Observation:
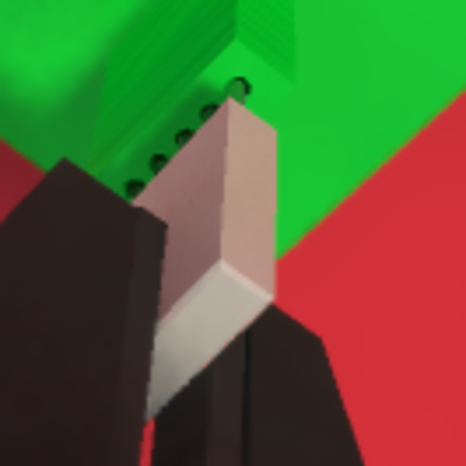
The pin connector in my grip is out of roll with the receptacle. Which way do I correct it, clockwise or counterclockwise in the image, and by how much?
Clockwise, by 3°.
